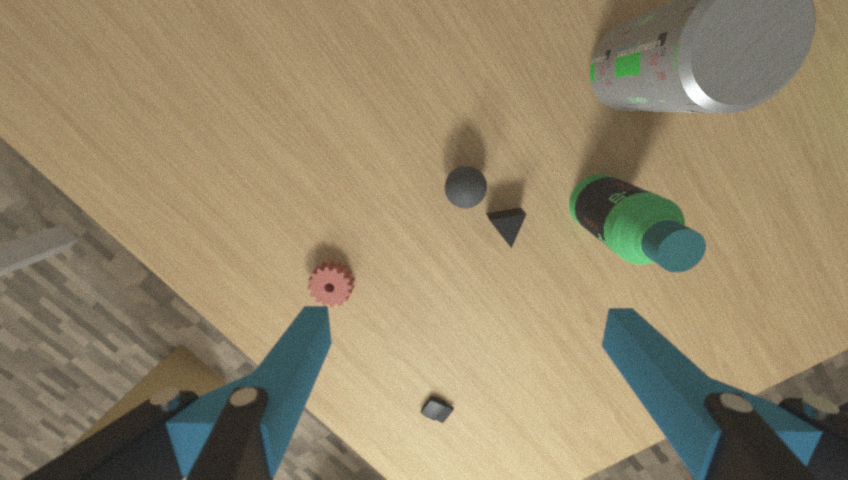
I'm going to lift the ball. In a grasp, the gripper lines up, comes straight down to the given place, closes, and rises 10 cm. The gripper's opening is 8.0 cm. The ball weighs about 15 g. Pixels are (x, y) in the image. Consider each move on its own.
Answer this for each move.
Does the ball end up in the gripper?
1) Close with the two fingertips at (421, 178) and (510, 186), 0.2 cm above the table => Yes.
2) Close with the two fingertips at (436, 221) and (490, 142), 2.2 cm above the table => Yes.
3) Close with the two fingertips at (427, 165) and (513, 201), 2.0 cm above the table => Yes.
